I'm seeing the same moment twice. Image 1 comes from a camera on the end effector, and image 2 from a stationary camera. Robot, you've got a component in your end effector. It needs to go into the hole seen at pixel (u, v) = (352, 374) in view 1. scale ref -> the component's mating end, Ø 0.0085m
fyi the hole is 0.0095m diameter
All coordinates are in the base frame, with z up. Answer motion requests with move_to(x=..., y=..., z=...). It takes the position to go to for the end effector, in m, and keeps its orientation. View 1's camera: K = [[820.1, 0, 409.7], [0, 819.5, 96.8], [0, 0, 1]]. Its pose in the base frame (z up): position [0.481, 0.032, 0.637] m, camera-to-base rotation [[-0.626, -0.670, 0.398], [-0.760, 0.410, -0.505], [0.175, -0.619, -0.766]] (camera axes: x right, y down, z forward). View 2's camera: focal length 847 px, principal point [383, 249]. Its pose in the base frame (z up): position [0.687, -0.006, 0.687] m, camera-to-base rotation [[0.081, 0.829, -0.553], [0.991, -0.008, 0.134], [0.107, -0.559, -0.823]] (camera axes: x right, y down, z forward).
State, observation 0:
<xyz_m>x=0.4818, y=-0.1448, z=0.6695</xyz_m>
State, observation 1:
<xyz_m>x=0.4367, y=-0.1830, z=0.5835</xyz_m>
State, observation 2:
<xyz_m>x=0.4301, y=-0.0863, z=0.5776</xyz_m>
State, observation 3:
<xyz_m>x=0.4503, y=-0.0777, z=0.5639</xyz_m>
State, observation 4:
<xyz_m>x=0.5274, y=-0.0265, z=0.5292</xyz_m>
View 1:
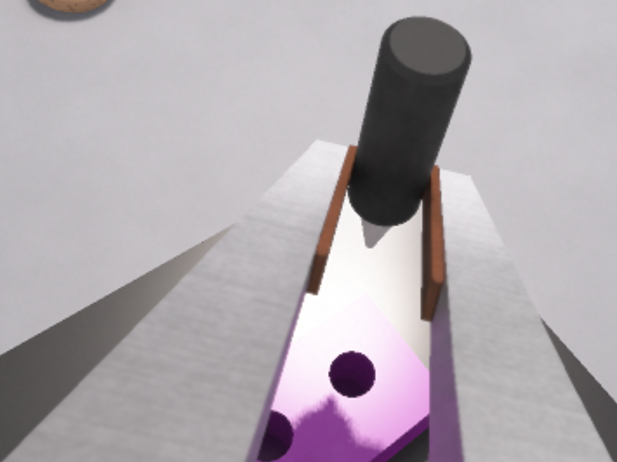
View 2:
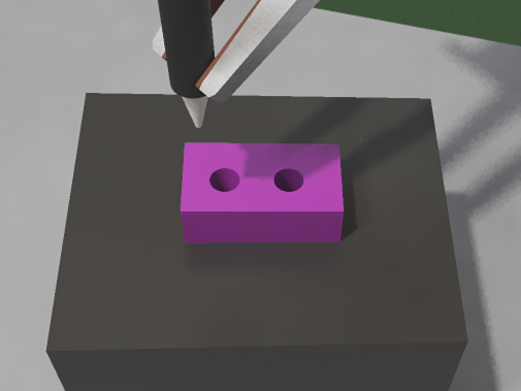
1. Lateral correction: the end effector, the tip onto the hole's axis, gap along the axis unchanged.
move_to(x=0.5184, y=-0.0212, z=0.5292)
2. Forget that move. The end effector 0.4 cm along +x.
move_to(x=0.5314, y=-0.0265, z=0.5292)
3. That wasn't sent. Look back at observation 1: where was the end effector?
x=0.4367, y=-0.1830, z=0.5835
